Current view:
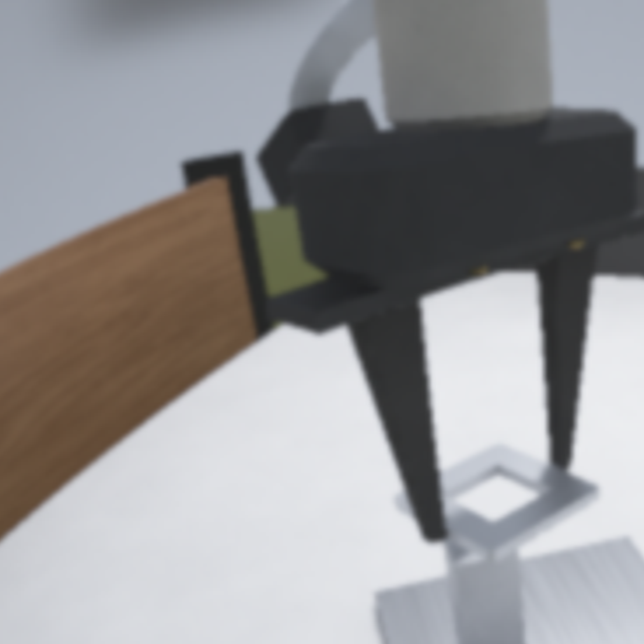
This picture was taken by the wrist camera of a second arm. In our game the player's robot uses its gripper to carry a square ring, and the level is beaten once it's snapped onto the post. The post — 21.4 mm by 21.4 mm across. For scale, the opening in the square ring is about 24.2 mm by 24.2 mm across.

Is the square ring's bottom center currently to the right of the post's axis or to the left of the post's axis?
Right
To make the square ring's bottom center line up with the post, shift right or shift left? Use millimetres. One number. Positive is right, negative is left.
-7
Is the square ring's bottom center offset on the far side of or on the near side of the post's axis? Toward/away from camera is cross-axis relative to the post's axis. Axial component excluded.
Near side
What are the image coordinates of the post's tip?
(479, 541)
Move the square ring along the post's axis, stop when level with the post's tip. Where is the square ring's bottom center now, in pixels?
(501, 552)
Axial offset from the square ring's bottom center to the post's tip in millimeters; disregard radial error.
19 mm
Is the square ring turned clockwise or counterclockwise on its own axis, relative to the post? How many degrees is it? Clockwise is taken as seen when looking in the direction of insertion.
Counterclockwise, 27.9°
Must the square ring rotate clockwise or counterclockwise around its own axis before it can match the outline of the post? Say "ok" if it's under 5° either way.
Clockwise
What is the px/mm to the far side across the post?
1.7
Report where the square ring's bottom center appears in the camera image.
(496, 503)
